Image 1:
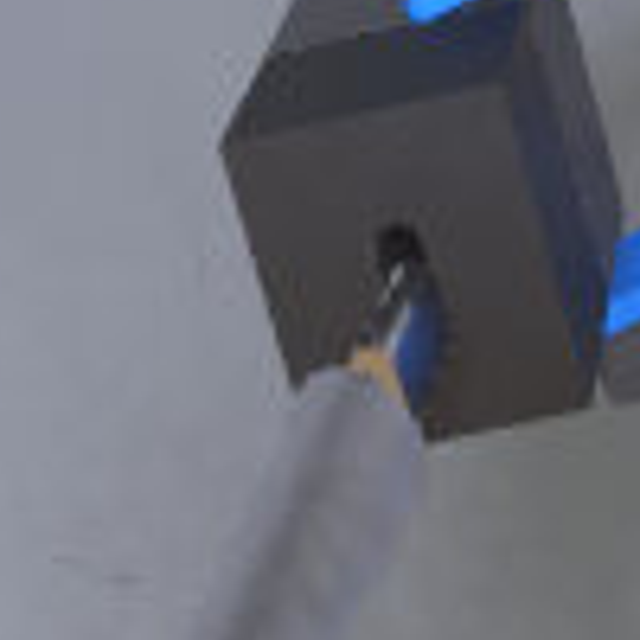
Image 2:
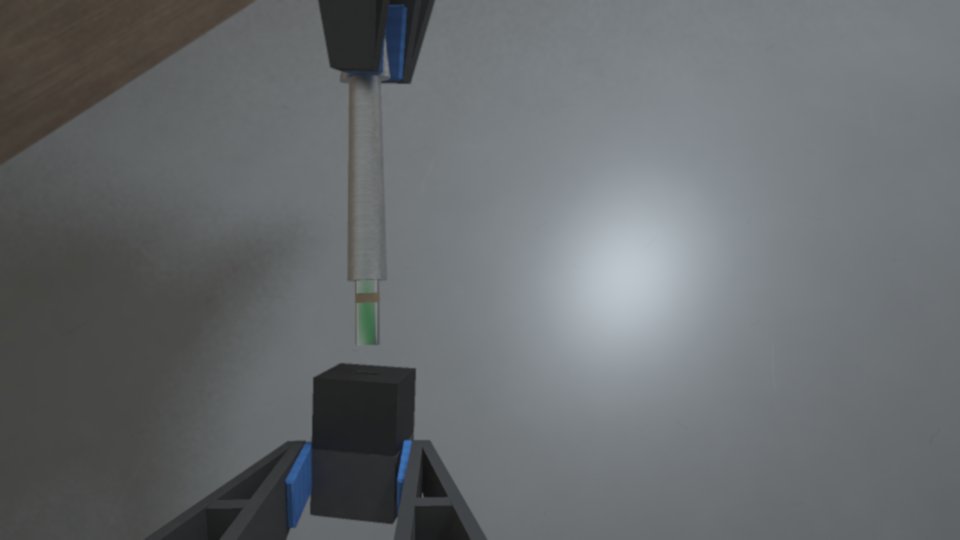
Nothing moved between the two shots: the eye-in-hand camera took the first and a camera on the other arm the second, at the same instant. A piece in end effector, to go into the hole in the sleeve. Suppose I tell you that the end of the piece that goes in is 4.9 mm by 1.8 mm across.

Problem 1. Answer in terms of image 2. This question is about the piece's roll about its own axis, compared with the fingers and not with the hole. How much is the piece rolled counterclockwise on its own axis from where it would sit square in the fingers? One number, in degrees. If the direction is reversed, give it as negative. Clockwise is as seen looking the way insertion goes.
16
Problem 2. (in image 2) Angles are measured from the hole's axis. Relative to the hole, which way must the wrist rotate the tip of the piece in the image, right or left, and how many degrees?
Left, 2 degrees
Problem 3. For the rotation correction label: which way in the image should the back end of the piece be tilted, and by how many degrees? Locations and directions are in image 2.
Right, 2°
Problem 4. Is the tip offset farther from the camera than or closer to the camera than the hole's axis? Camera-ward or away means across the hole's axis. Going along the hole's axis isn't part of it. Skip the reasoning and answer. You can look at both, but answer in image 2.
closer
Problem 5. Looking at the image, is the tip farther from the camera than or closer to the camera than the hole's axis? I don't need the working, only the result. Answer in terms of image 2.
closer
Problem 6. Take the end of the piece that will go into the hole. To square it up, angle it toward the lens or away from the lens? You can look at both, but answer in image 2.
Away from the lens
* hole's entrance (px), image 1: (406, 279)
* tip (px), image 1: (424, 306)
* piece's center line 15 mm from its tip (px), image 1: (346, 478)
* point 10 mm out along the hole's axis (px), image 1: (379, 362)
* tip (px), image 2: (368, 345)
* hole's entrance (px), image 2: (367, 372)
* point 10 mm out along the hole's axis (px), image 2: (368, 323)
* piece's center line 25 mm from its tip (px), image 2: (366, 219)
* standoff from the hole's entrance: 5.9 mm
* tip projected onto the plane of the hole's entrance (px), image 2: (367, 374)
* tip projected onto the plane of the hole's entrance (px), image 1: (439, 258)
